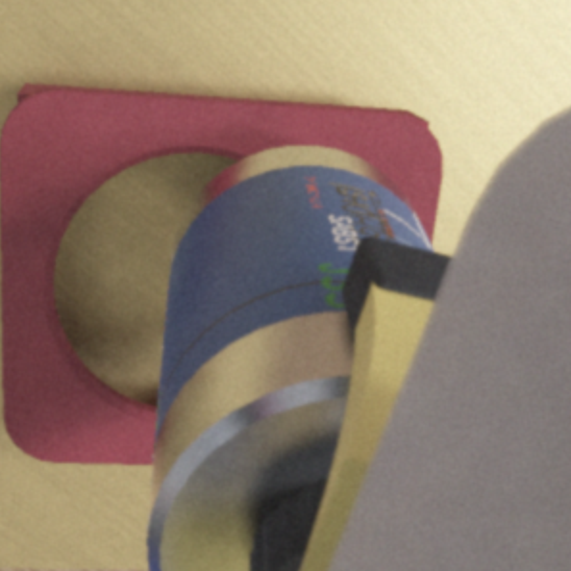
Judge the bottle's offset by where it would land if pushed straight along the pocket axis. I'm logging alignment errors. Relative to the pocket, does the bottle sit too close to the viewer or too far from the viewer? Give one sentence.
It sits too close to the viewer.

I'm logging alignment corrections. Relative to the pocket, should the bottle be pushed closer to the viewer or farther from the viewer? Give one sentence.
It should be pushed farther from the viewer.

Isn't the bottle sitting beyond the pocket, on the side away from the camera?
No

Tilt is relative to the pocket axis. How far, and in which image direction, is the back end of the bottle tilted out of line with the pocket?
6° to the left

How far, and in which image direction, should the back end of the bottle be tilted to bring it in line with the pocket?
6° to the right

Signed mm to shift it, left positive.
25.2 mm

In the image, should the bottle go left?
Yes

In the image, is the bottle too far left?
No

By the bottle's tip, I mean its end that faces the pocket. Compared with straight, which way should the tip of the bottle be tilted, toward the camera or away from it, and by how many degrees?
Away from the camera, 6°

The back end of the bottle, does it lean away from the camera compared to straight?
Yes

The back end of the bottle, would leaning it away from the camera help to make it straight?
No
